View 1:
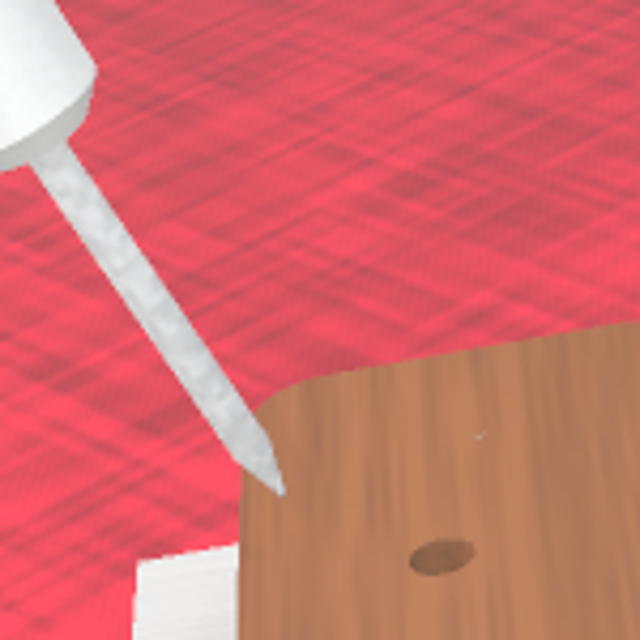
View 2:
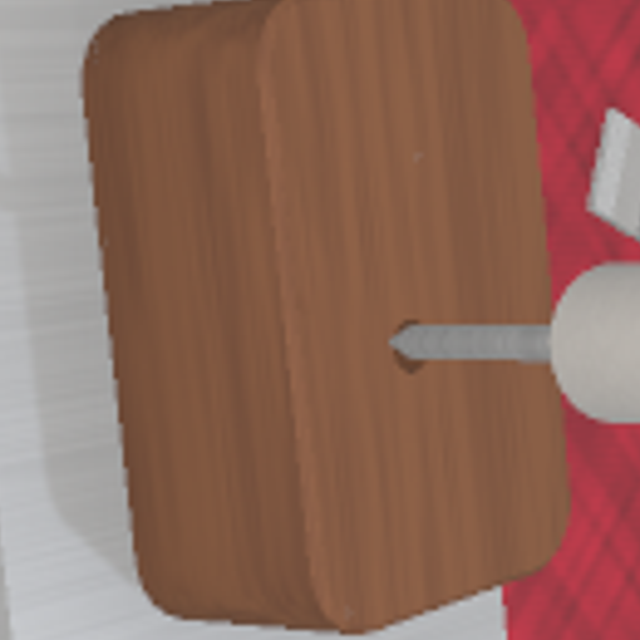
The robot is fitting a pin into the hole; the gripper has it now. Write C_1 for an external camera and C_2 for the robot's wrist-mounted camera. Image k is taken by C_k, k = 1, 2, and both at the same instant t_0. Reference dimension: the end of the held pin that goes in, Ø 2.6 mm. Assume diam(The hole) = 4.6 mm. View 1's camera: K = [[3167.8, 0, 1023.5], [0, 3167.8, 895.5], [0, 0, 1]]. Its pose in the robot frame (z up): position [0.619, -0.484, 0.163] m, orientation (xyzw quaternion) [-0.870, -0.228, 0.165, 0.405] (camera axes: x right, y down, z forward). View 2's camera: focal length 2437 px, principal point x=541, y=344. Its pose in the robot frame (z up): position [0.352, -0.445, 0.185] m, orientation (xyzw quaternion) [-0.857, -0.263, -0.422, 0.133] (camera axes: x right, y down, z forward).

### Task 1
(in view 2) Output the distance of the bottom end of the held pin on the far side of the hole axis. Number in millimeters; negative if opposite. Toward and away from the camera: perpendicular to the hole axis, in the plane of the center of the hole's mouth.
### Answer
-9.4
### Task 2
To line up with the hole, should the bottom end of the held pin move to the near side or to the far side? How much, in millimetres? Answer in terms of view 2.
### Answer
far side, 9.4 mm
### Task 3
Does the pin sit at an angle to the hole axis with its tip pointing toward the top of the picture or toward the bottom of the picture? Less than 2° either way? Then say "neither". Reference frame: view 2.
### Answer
neither
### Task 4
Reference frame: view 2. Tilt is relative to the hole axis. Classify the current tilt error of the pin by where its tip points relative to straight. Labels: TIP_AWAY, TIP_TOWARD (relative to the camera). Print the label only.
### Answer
TIP_AWAY
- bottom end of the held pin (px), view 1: x=283, y=495
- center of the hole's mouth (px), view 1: x=442, y=556
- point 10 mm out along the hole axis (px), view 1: x=409, y=427
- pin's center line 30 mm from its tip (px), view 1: x=19, y=111
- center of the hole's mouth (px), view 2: x=411, y=346
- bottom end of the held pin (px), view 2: x=389, y=342
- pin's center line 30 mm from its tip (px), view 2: x=615, y=343
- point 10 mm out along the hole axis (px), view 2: x=505, y=345
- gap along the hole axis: 5.9 mm
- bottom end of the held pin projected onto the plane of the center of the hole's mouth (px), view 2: x=334, y=342
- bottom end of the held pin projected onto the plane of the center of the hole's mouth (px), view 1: x=304, y=569
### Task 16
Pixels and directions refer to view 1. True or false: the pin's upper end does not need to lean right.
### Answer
false
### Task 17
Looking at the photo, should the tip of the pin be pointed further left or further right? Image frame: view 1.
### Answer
It should be pointed further left.
